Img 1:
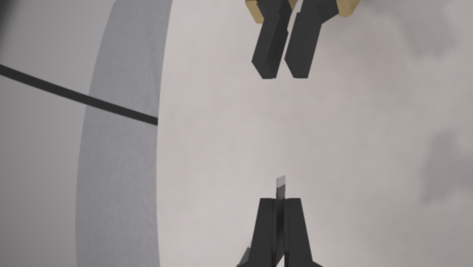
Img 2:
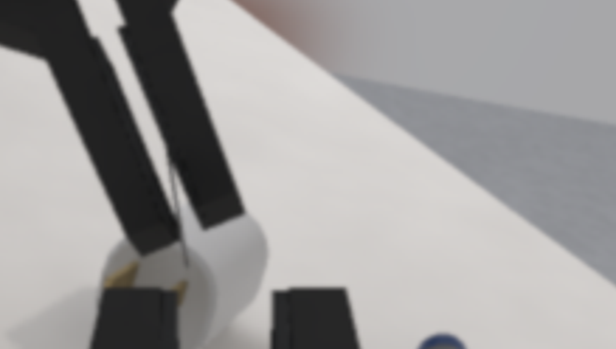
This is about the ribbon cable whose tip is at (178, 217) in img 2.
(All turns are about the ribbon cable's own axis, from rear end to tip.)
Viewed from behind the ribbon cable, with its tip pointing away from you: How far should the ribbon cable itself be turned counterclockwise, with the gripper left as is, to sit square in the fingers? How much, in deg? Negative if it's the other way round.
-14
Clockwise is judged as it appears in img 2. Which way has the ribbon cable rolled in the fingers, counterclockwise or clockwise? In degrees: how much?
Clockwise, 14 degrees
